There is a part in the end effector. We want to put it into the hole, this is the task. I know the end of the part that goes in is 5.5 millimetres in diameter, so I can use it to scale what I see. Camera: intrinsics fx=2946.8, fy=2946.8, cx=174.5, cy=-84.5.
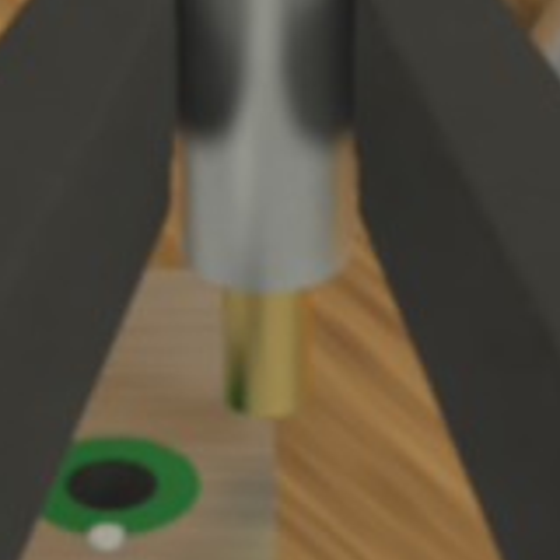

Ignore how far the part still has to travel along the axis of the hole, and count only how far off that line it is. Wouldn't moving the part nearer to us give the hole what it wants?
Yes
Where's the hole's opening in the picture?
(111, 485)
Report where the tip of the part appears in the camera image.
(265, 404)
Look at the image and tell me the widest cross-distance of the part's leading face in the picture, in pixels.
62 px
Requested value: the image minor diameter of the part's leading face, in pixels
33 px
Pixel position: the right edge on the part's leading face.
(296, 404)
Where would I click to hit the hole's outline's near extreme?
(110, 512)
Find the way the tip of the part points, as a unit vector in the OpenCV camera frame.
[0.01, 0.92, 0.38]
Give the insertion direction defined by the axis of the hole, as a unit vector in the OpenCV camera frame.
[0.01, 0.92, 0.39]
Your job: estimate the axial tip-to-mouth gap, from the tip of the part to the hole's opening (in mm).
3.1 mm
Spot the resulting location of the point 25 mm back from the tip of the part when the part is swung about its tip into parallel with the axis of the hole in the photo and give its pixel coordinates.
(268, 40)
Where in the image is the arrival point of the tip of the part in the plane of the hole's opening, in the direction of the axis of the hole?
(265, 447)
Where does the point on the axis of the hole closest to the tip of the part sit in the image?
(110, 441)
